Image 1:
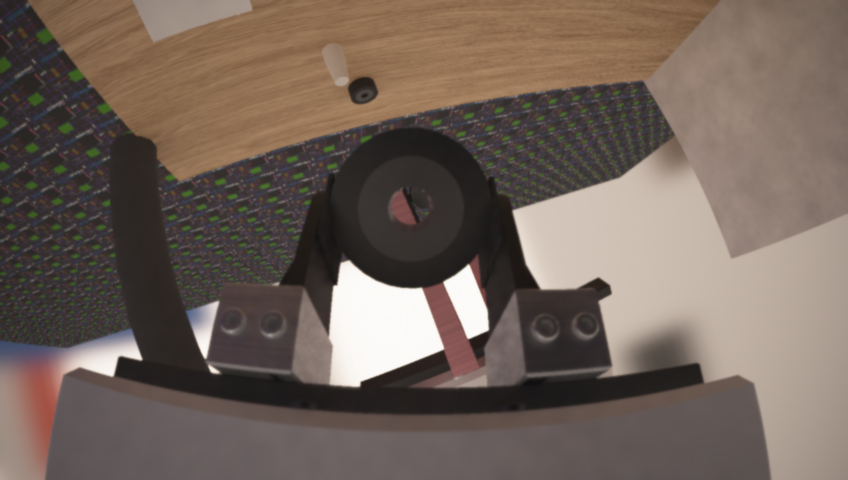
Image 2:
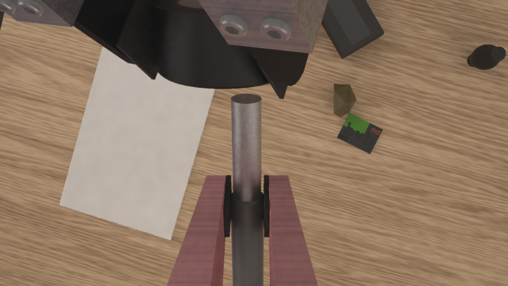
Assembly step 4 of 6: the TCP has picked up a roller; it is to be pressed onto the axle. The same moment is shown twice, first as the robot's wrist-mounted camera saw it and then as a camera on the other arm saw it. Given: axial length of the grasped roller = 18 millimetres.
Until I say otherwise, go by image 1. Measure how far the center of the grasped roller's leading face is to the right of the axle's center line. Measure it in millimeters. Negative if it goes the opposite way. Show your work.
Leading end at [410, 205], axle at [425, 194]
Gap along the axis ≈ 9.3 mm
Pushed straight on, it lands at [410, 204]
Its miss has a component of 14.8 px to the left
Scale that way ≈ 3.29 px/mm
Offset = 14.8 / 3.29 = 4.5 mm
Answer: -4.5
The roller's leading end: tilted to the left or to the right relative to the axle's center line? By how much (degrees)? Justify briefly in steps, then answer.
Leading end at [410, 205]
10 mm back along its center line: [410, 207]
If it were straight, that would be at [410, 207]
The difference has a component of 0.0 px to the left
At about 3.95 px/mm, that's 0.0 / 3.95 = 0.0 mm
Its rear end leans asin(0.0 / 10) = 0° that way
Answer: 0 degrees
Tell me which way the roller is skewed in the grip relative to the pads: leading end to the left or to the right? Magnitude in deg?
0 degrees
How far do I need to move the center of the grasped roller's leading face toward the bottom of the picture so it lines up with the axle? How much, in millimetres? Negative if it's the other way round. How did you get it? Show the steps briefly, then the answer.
Leading end at [410, 205], axle at [425, 194]
Gap along the axis ≈ 9.3 mm
Pushed straight on, it lands at [410, 204]
Its miss has a component of 9.9 px toward the bottom of the picture
Scale that way ≈ 3.29 px/mm
Offset = 9.9 / 3.29 = 3.0 mm
Answer: -3.0
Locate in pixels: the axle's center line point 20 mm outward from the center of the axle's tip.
[428, 195]
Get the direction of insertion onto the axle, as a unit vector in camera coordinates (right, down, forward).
[-0.03, -0.14, 0.99]
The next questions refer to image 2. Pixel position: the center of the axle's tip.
[246, 98]
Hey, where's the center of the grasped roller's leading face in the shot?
[226, 68]
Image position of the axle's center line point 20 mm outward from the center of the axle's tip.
[245, 29]
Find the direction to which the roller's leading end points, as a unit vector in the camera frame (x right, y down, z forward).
[0.00, 0.91, 0.41]
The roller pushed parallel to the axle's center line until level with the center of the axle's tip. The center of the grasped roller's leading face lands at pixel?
[227, 99]
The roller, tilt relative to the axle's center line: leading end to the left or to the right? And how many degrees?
0 degrees
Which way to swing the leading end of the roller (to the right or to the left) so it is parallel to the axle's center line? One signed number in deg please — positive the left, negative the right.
0
